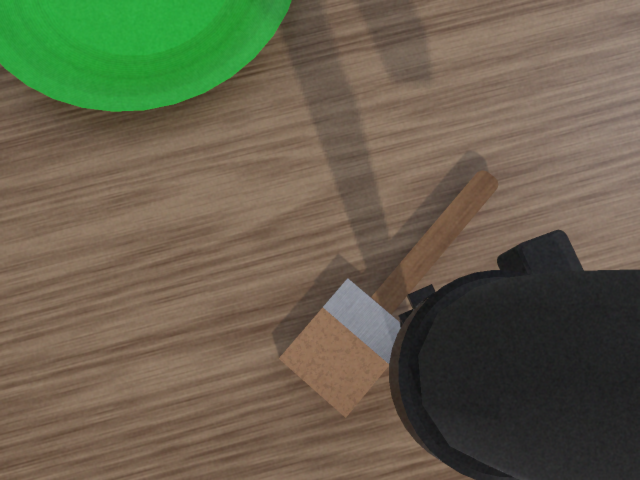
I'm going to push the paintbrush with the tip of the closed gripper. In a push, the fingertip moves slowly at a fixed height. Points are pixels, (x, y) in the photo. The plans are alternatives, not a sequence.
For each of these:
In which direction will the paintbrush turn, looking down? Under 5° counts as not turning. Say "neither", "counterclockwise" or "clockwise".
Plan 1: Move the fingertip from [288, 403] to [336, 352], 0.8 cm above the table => neither
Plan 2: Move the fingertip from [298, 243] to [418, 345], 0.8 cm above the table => counterclockwise
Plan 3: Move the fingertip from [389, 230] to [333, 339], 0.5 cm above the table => counterclockwise
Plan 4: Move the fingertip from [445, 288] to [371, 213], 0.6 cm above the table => counterclockwise
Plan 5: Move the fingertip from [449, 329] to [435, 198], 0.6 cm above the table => counterclockwise
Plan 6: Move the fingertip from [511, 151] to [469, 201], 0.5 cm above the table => neither
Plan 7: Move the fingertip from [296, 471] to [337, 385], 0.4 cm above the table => neither
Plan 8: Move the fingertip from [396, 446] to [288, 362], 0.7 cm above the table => clockwise
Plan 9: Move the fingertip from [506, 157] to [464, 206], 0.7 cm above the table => neither
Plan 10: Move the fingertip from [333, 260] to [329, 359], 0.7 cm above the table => counterclockwise
